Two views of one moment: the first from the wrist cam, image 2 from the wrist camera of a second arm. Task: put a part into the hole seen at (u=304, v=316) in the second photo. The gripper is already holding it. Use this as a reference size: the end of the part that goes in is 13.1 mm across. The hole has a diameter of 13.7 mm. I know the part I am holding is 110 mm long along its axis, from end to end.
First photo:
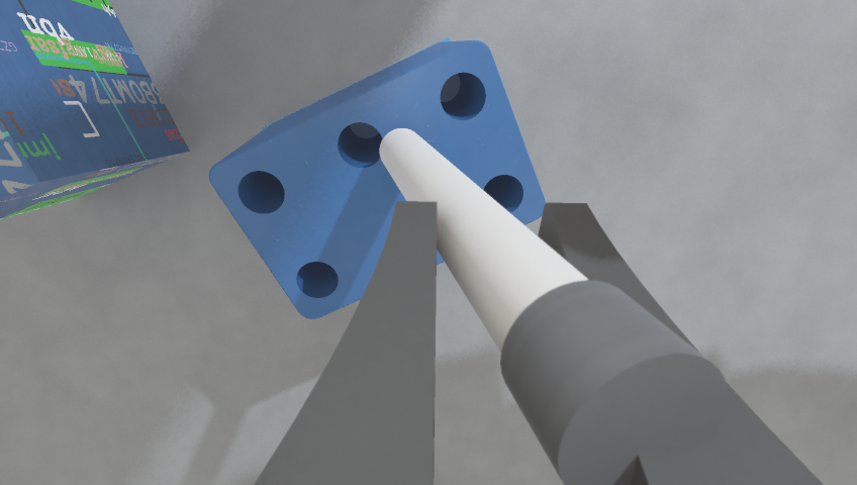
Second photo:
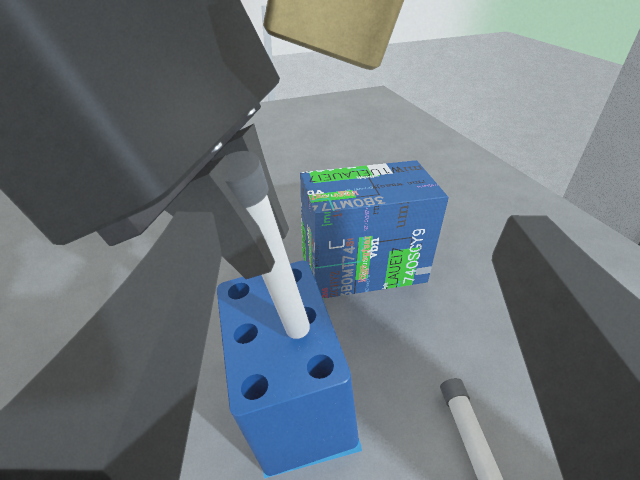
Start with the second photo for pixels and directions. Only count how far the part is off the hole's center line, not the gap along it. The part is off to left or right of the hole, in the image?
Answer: Left
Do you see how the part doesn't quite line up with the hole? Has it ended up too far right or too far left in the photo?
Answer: It's ended up too far left.
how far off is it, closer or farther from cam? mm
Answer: closer, 11 mm
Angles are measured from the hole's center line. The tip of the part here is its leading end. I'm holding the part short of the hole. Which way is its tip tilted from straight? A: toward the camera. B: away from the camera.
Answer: B
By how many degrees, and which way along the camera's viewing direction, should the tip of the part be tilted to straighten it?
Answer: 7° toward the camera
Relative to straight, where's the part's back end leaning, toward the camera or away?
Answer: It's leaning toward the camera.
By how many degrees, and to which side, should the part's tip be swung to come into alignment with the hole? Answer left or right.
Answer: 3 degrees, left
